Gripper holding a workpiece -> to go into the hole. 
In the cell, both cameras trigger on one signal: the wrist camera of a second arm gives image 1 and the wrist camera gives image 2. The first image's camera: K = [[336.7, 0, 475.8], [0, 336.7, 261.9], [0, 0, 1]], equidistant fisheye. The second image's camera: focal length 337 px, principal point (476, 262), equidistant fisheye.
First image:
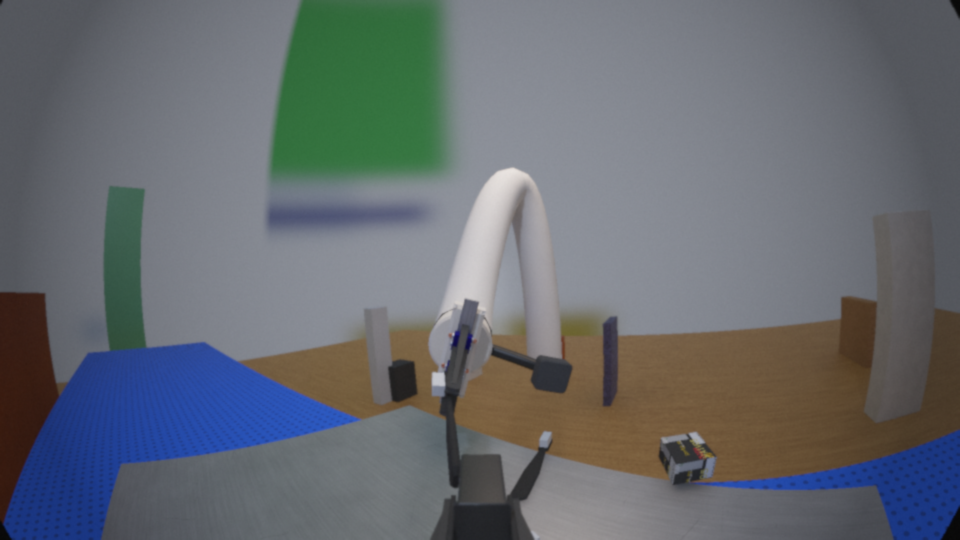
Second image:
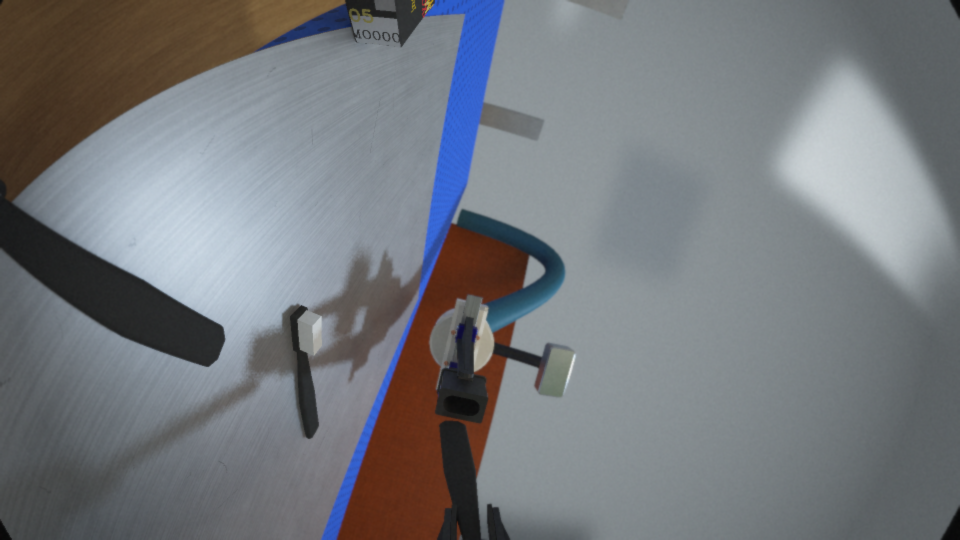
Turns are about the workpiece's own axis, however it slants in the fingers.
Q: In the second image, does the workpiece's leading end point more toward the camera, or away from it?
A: away
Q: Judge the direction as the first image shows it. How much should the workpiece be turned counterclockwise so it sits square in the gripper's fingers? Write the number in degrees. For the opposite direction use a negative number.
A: -9
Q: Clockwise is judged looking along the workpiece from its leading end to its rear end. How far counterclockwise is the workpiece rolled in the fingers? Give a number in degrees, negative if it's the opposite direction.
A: 9
